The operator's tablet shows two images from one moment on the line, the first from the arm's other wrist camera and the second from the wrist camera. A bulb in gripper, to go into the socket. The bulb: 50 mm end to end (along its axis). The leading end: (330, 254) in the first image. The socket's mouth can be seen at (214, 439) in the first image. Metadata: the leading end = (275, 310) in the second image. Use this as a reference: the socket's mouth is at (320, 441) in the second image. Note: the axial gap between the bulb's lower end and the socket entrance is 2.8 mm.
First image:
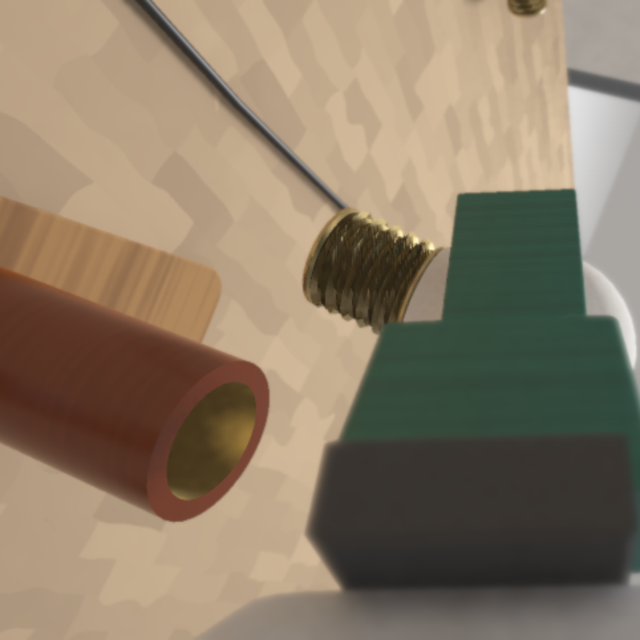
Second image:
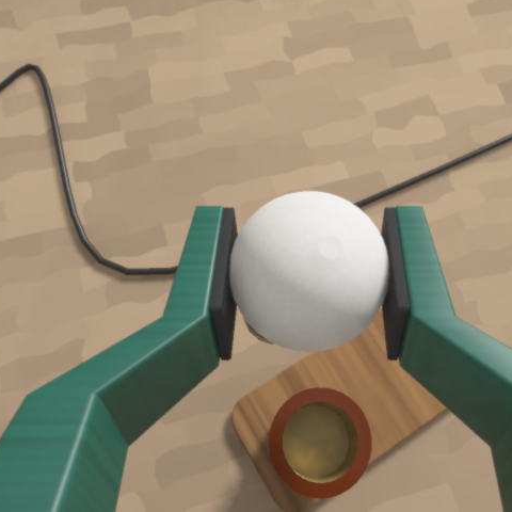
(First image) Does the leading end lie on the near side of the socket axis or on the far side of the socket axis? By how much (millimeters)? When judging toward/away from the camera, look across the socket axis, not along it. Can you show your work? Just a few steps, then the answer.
Leading end at (330, 254), socket at (214, 439)
Gap along the axis ≈ 2.8 mm
Pushed straight in, it lands at (315, 249)
Its miss has a component of 15.0 px to the far side
Scale that way ≈ 3.67 px/mm
Offset = 15.0 / 3.67 = 4.1 mm
Final answer: 4.1 mm to the far side
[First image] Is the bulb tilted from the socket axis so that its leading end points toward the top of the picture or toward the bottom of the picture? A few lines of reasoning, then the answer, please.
Leading end at (330, 254)
10 mm back along its center line: (387, 279)
If it were straight, that would be at (386, 272)
The difference has a component of 5.2 px toward the bottom of the picture
At about 6.43 px/mm, that's 5.2 / 6.43 = 0.8 mm
Its back end leans asin(0.8 / 10) = 5° that way, so its leading end points toward the top of the picture
Final answer: up
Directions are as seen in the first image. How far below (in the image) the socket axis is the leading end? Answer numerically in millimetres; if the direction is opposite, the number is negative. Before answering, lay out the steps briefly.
Leading end at (330, 254), socket at (214, 439)
Gap along the axis ≈ 2.8 mm
Pushed straight in, it lands at (315, 249)
Its miss has a component of 213.6 px toward the top of the picture
Scale that way ≈ 6.79 px/mm
Offset = 213.6 / 6.79 = 31.5 mm
Final answer: -31.5
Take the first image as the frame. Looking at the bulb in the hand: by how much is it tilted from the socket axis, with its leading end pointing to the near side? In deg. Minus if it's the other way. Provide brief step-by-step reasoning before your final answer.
If it were straight, the bulb would be seen about 60° from end-on
It's seen about 68° from end-on
Its back end leans 68 - 60 = 8° to the far side, so its leading end points to the near side
Final answer: 8
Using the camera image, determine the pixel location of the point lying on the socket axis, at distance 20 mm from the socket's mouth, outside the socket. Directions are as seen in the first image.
(334, 490)
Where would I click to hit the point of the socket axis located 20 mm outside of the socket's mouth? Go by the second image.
(329, 441)
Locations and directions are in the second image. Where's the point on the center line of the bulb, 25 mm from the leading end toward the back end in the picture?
(297, 284)
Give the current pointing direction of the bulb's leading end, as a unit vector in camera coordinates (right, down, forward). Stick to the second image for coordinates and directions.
[-0.23, 0.34, 0.91]
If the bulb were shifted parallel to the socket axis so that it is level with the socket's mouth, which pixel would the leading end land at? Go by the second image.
(275, 312)
